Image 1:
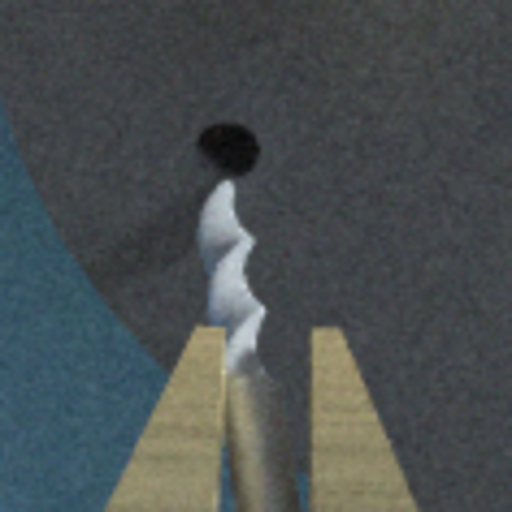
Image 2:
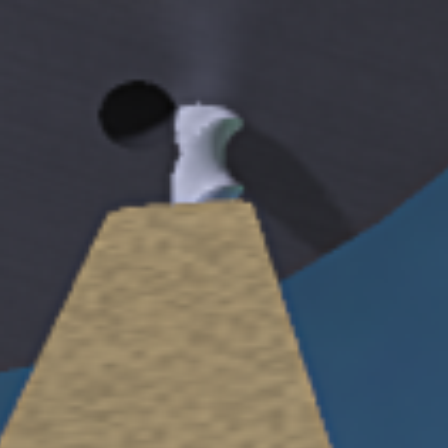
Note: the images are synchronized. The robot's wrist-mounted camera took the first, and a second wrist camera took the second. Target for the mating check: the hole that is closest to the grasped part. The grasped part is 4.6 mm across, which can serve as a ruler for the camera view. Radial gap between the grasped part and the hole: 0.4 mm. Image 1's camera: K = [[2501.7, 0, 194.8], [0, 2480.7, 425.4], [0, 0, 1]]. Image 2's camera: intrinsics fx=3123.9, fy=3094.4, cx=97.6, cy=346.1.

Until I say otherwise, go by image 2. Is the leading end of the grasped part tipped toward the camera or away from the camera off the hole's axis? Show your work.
If it were straight, the grasped part would be seen about 28° from end-on
It's seen about 22° from end-on
Its back end leans 28 - 22 = 6° toward the camera, so its leading end points away from the camera
Final answer: away
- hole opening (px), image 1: (227, 150)
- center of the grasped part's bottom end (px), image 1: (219, 203)
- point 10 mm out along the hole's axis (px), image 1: (223, 205)
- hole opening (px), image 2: (138, 115)
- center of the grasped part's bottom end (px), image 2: (209, 119)
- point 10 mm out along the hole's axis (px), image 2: (133, 187)
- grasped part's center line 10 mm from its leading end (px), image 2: (207, 177)
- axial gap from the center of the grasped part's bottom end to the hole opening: 0.3 mm
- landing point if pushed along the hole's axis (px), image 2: (209, 117)
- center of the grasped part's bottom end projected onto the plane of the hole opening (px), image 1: (219, 201)
